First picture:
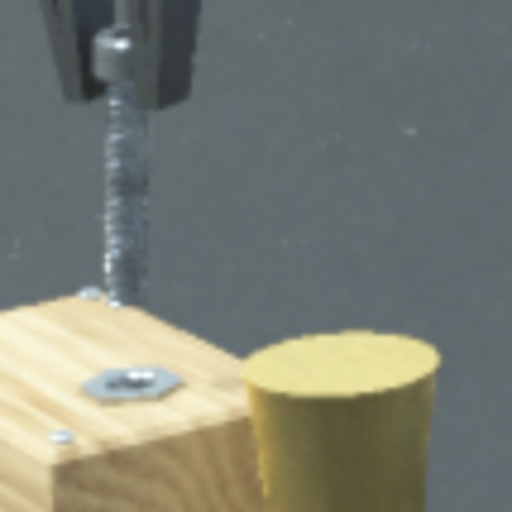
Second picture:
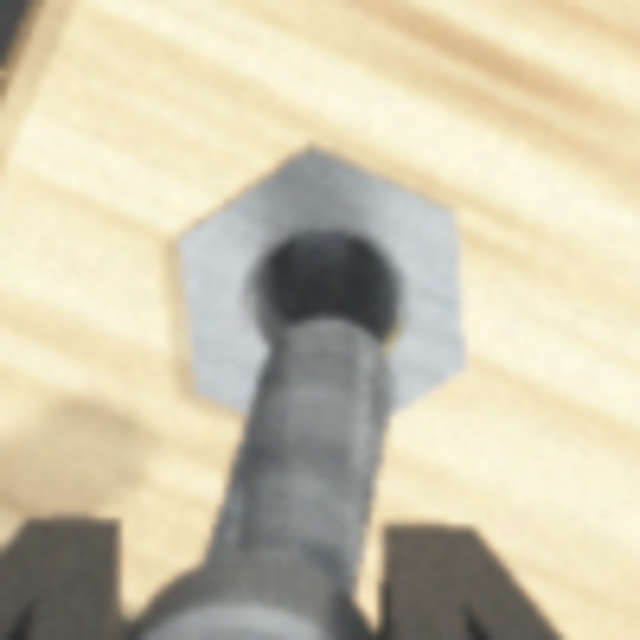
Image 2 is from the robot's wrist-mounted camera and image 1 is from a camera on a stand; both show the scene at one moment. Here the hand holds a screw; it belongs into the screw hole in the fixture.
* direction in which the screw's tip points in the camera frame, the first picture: [0.03, 0.88, 0.47]
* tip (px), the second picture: (328, 382)
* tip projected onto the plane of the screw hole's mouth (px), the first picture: (132, 381)
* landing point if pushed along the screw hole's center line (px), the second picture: (324, 305)
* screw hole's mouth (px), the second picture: (325, 304)
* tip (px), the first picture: (126, 302)
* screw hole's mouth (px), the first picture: (131, 381)
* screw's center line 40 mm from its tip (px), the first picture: (128, 88)
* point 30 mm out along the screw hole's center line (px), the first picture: (120, 223)
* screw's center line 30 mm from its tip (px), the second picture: (280, 574)
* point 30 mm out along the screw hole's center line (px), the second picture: (333, 468)
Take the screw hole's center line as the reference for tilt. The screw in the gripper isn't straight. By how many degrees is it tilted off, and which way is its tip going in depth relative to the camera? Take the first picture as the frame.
3.1°, tip away from the camera
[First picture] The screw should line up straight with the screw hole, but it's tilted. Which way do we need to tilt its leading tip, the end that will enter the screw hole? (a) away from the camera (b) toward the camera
b
